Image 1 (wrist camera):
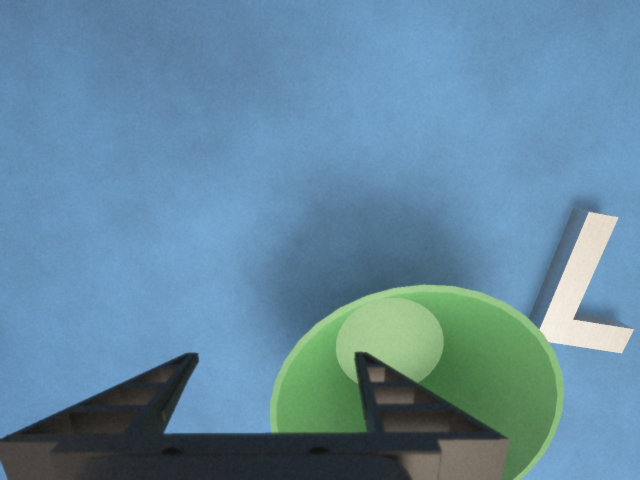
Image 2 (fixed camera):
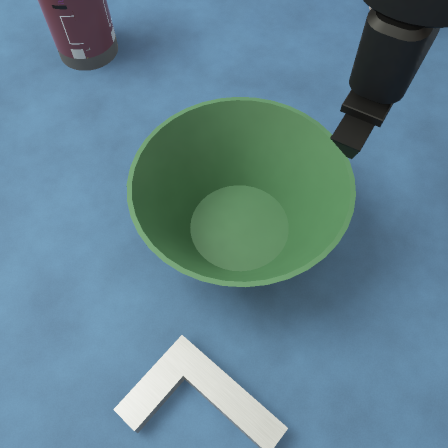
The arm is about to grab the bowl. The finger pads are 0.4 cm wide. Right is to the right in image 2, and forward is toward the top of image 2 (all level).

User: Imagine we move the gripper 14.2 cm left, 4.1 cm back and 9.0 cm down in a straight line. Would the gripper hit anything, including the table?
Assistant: Yes
